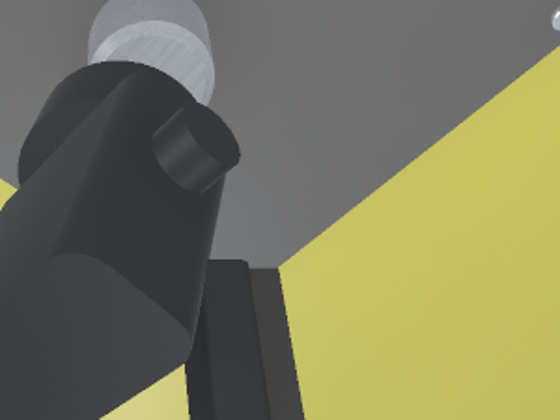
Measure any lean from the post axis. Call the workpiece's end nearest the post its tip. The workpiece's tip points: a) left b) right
b

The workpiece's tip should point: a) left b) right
a

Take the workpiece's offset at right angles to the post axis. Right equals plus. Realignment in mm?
5.3 mm

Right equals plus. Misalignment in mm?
-5.3 mm

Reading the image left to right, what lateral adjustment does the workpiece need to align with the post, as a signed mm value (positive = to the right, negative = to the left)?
+5.3 mm

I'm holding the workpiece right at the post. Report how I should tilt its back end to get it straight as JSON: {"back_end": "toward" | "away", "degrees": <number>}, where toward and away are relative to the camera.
{"back_end": "away", "degrees": 2.2}

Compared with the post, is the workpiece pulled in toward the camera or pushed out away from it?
Pushed out

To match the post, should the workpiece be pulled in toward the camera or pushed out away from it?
Pulled in

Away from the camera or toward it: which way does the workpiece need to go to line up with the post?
toward
